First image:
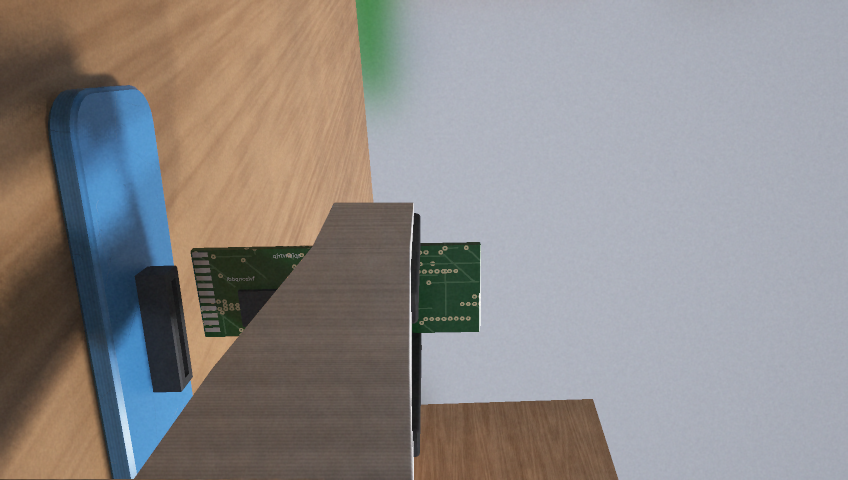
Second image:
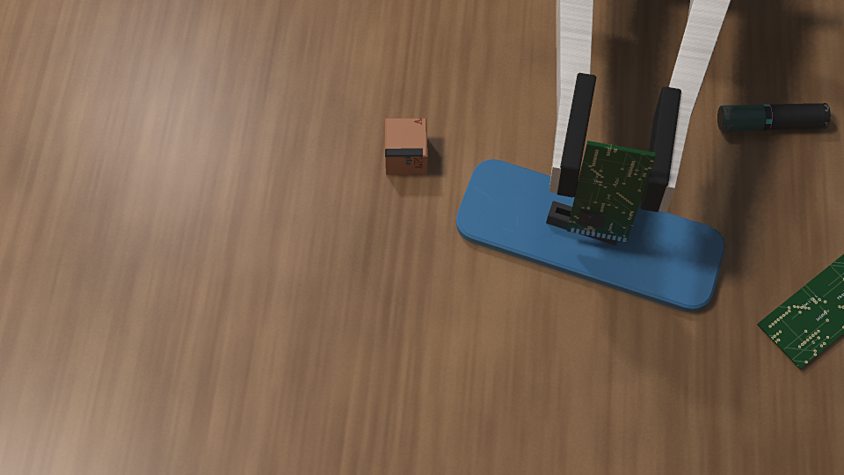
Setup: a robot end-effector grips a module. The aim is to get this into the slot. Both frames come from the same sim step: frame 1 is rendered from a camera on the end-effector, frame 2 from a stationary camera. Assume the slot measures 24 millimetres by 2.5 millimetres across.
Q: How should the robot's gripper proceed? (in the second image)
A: Twist the module 7.7° clockwise, as seen from its rear end. Move the module 6 mm left and 7 mm away from the camera. Then slide it straight in.
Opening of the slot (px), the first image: (180, 328)
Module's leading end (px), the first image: (198, 293)
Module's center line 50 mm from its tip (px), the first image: (407, 289)
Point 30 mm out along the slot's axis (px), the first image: (309, 324)
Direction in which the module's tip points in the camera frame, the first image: [-1.00, 0.02, 0.01]
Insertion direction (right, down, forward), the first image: [-1.00, 0.04, 0.02]
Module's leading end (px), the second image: (596, 235)
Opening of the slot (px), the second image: (585, 219)
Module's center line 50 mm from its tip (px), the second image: (614, 173)
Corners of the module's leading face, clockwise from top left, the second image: (567, 228), (627, 239), (626, 242), (566, 231)
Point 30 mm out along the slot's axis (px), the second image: (596, 183)
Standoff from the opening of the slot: 3 mm
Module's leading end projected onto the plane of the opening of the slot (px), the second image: (595, 238)
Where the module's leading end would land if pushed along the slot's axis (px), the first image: (187, 294)

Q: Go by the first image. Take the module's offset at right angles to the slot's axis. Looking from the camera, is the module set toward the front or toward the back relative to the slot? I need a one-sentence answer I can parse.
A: It is set toward the back.

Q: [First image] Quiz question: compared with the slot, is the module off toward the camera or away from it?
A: Away from it

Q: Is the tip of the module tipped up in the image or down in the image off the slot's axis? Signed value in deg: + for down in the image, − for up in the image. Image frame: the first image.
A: -0.9

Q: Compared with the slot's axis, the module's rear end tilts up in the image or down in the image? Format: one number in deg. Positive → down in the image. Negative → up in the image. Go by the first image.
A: 0.9
